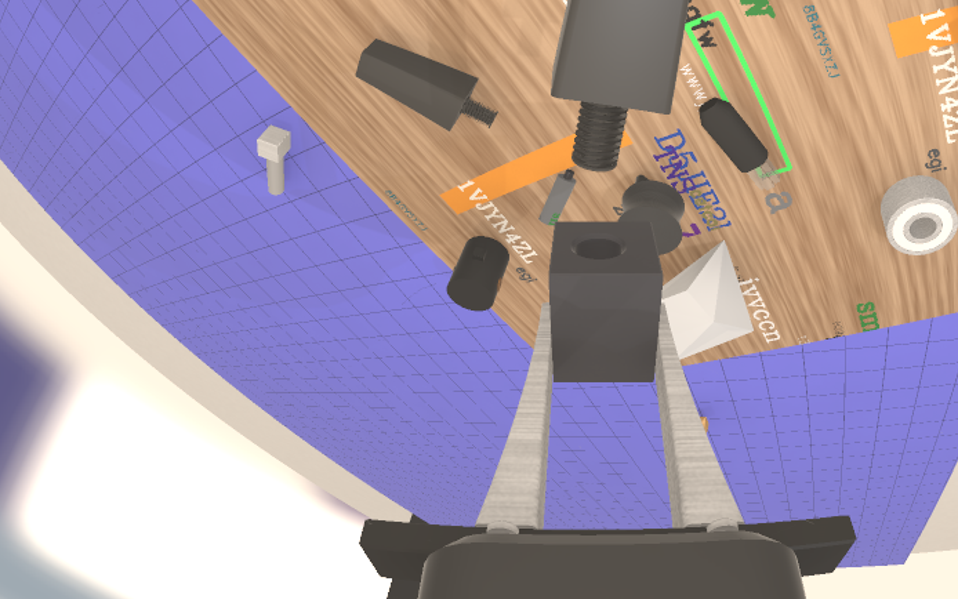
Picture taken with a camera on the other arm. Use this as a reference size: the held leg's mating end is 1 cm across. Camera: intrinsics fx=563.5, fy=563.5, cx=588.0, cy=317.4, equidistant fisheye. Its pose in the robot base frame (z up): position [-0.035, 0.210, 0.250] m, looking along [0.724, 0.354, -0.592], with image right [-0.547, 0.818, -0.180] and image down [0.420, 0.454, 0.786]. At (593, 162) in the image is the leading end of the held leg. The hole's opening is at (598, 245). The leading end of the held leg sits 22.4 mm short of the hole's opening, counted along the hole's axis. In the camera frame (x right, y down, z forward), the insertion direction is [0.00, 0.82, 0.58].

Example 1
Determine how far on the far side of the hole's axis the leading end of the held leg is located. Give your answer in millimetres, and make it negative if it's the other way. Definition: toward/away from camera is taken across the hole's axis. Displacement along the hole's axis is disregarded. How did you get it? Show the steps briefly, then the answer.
Leading end at (593, 162), hole at (598, 245)
Gap along the axis ≈ 22.4 mm
Pushed straight in, it lands at (593, 255)
Its miss has a component of 9.5 px towards the camera
Scale that way ≈ 2.05 px/mm
Offset = 9.5 / 2.05 = 4.6 mm
Final answer: -4.6
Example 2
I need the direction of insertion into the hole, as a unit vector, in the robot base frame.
[0.76, 0.58, 0.30]
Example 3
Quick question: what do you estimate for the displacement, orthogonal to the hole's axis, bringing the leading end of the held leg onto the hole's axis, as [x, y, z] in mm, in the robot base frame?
[0.9, 1.1, -4.6]
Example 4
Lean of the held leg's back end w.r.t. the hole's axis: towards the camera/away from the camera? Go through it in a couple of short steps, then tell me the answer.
If it were straight, the held leg would be seen about 70° from end-on
It's seen about 66° from end-on
Its back end leans 70 - 66 = 4° towards the camera, so its leading end points away from the camera
Final answer: towards
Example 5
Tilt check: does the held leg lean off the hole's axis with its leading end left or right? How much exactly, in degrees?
left, 9 degrees
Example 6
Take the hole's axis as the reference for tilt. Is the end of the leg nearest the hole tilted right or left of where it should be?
left
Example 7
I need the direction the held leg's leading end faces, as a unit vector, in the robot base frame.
[0.87, 0.44, 0.25]
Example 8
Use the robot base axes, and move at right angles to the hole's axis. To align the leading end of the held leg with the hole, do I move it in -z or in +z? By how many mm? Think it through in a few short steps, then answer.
Move right ≈ 1.2 mm, along [-0.55, 0.82, -0.17]
Move away from the camera ≈ 4.6 mm, along [0.34, 0.04, -0.94]
z: 1.2 × -0.17 + 4.6 × -0.94 = -4.5 mm
Final answer: -z, 4.5 mm
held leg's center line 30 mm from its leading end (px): (620, 23)
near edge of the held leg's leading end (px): (593, 171)
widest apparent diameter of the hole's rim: 48 px
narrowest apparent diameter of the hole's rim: 22 px
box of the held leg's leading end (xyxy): [571, 152, 616, 172]
